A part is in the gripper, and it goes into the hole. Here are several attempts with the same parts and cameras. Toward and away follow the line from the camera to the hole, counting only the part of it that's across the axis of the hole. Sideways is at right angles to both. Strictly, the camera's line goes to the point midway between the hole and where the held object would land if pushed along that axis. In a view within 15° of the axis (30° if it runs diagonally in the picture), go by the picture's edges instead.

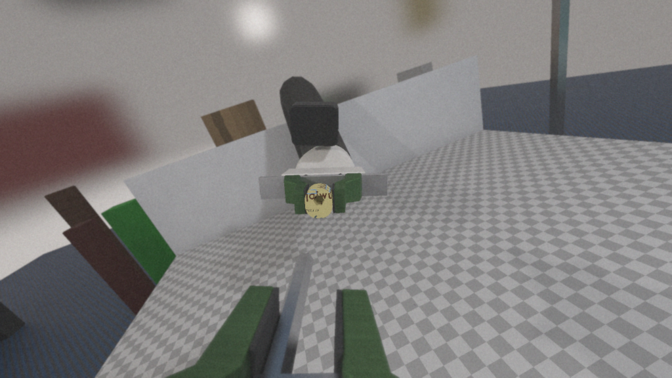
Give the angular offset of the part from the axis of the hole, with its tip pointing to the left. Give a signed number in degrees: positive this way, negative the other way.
0
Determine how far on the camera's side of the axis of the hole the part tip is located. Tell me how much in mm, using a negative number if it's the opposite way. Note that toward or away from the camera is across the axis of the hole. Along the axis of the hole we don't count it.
-7.6

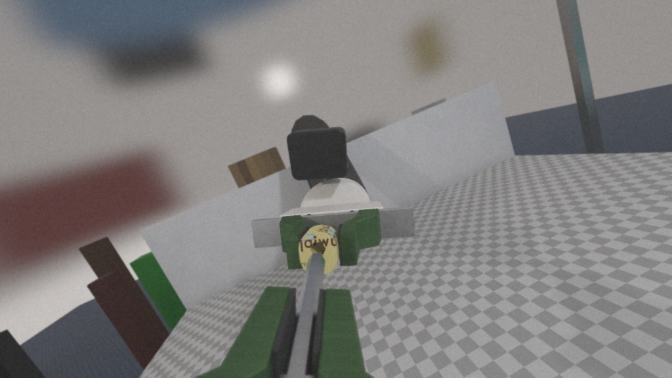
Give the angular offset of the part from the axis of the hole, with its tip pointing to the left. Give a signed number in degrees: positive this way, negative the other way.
8
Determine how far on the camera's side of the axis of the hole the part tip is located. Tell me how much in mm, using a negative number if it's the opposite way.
1.0

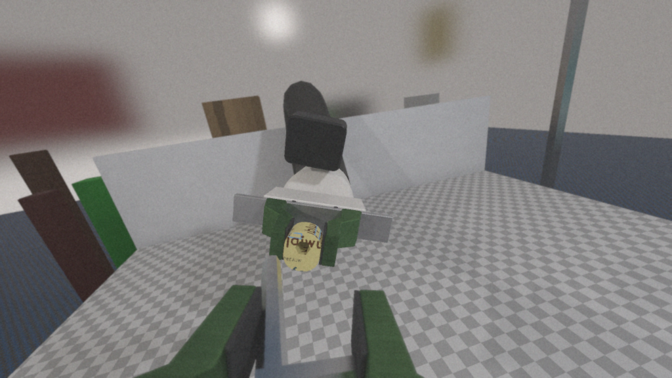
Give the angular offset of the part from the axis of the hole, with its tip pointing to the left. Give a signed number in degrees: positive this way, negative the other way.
14

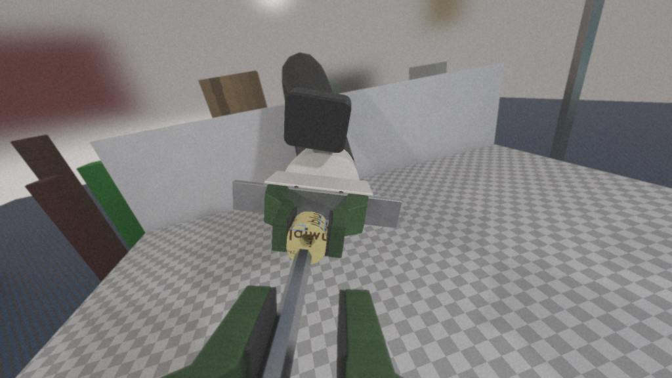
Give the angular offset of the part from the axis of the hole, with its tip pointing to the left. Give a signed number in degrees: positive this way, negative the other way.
1
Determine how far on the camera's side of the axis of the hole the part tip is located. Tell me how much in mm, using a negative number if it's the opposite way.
-0.3
